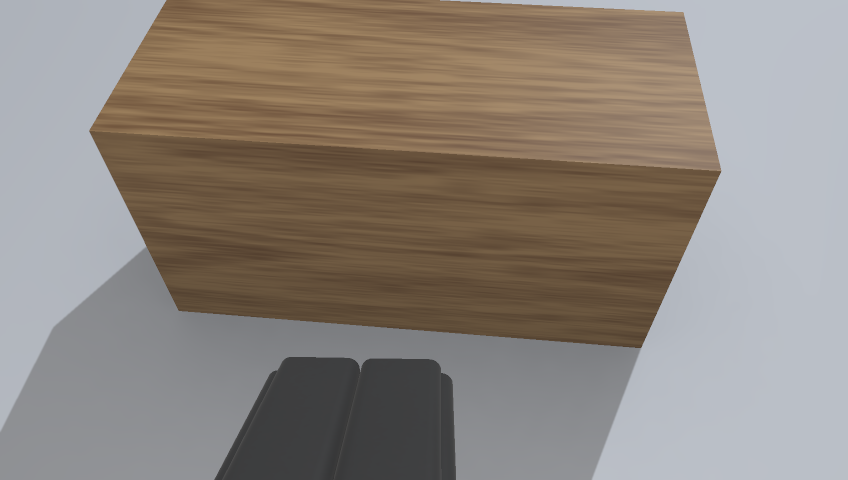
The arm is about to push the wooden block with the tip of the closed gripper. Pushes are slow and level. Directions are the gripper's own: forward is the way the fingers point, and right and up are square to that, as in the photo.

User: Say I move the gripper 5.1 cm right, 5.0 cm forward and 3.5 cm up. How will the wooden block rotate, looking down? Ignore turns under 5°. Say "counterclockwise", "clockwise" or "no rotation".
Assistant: counterclockwise

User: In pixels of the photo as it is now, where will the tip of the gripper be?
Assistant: (653, 144)

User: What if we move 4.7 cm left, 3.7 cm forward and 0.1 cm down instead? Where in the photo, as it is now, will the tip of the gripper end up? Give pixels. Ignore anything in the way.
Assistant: (134, 340)

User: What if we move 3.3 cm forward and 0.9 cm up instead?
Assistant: (381, 301)
